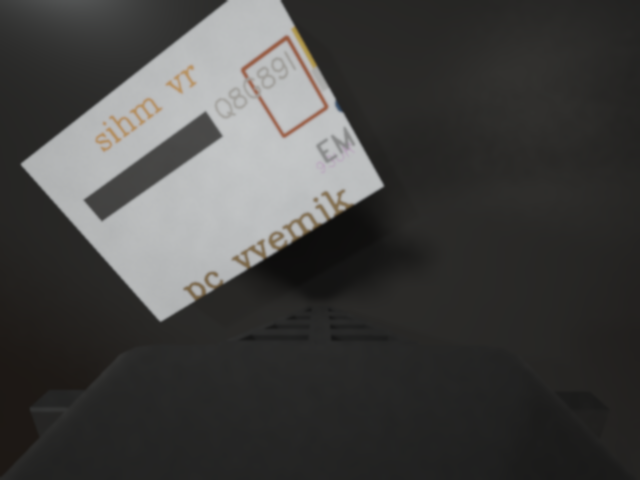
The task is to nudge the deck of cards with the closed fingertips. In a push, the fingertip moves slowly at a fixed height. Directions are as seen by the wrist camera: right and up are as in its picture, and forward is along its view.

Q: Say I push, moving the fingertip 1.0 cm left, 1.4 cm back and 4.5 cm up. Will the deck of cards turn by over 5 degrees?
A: Yes.
